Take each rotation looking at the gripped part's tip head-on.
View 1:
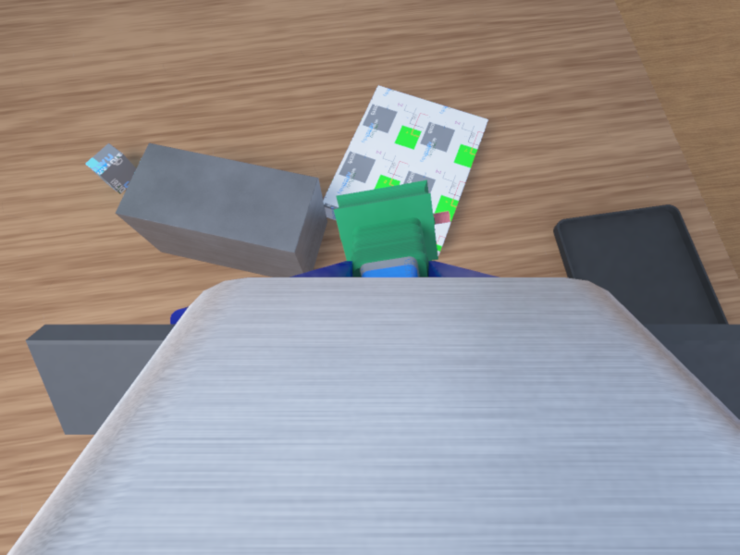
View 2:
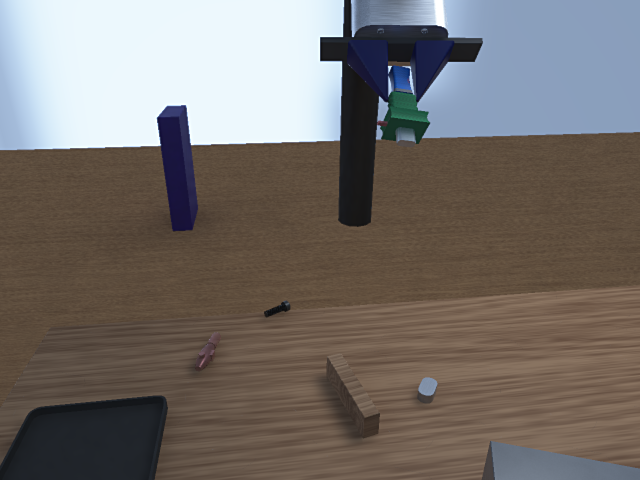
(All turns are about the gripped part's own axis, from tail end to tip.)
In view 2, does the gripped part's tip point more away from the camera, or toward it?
Toward

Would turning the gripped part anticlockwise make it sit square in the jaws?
Yes
